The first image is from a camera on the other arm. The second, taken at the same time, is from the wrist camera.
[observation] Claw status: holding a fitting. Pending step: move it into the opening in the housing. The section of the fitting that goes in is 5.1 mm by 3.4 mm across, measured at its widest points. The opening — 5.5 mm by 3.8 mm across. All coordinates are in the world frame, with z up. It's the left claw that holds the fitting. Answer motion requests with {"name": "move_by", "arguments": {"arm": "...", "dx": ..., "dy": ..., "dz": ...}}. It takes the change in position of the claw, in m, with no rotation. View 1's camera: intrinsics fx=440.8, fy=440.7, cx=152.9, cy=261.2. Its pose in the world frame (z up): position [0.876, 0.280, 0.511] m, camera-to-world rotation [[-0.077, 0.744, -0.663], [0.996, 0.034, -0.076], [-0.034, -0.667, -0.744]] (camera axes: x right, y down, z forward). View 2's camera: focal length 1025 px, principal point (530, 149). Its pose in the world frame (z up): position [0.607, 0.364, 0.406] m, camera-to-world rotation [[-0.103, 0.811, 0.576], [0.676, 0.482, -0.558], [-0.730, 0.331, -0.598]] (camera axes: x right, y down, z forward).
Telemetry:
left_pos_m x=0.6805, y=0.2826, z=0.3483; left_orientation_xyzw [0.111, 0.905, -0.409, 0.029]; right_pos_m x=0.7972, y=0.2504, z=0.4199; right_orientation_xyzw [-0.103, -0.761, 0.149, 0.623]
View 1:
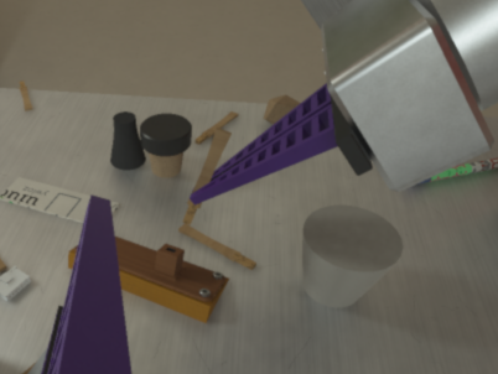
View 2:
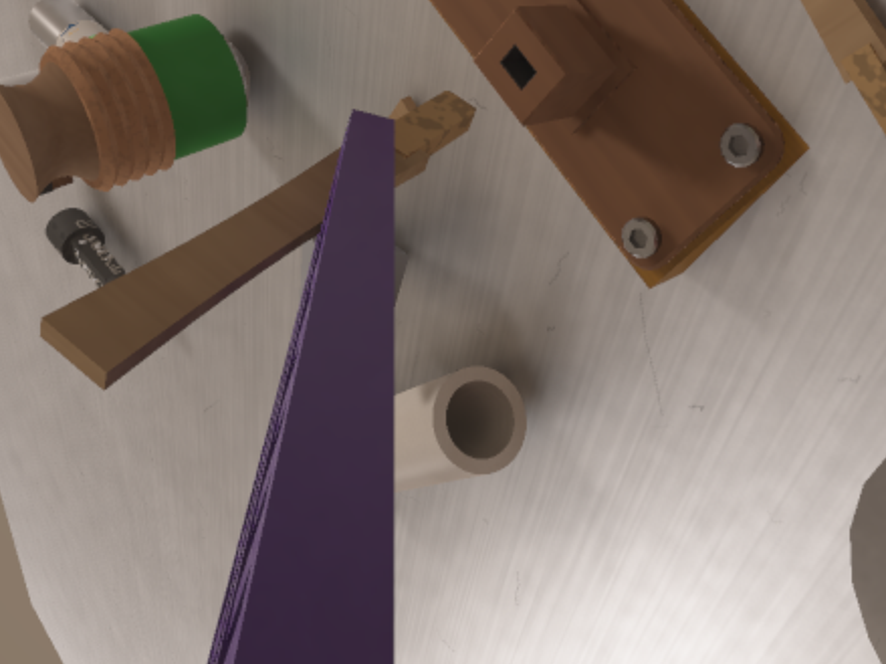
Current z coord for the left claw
0.3483 m

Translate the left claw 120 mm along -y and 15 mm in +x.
{"name": "move_by", "arguments": {"arm": "left", "dx": 0.0150, "dy": -0.1200, "dz": 0.0000}}

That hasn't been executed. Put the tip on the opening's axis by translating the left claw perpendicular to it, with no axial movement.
{"name": "move_by", "arguments": {"arm": "left", "dx": -0.0015, "dy": -0.0065, "dz": 0.0004}}

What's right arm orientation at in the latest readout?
[-0.103, -0.761, 0.149, 0.623]
